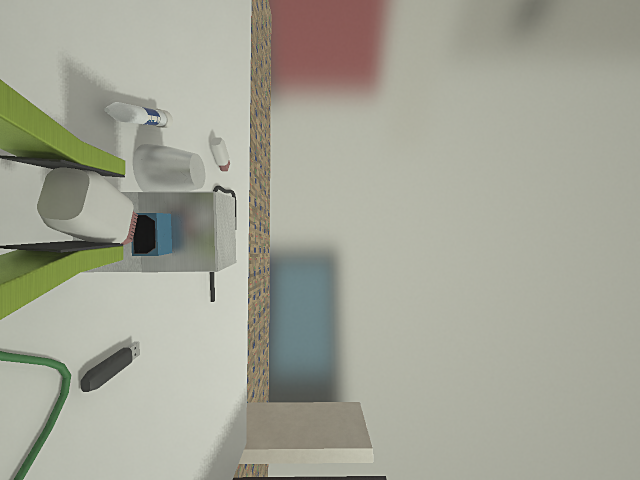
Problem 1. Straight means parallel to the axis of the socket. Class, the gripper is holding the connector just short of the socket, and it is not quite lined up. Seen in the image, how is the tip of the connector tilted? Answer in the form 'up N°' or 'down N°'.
down 15.8°
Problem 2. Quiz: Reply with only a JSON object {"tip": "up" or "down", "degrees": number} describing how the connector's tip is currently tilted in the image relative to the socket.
{"tip": "down", "degrees": 15.8}
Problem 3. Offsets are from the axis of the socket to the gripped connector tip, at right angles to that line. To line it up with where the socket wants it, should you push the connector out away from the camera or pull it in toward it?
Pull in
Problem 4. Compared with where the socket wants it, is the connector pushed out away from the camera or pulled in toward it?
Pushed out
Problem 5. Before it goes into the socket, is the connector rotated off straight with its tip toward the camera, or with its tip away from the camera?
It's rotated with its tip away from the camera.
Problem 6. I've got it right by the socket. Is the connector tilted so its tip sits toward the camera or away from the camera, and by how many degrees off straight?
Tip away from the camera, 14.9°
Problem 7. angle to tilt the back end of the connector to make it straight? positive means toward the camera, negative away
-14.9°
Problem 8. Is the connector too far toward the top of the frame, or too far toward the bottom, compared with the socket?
Too far toward the top
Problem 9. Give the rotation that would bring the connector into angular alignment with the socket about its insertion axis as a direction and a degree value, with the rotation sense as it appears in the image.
anticlockwise 4.1 deg
